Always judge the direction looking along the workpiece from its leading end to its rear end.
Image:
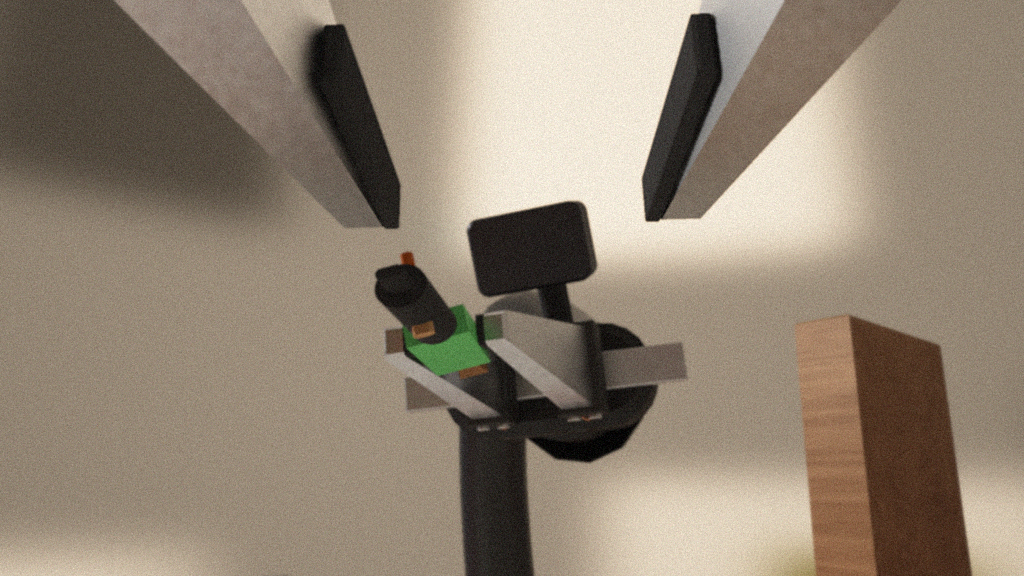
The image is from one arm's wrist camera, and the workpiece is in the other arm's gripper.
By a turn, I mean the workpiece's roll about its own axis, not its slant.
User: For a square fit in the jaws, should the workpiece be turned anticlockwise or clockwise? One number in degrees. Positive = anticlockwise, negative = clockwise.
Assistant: -10
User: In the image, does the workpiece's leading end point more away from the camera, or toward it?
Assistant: toward
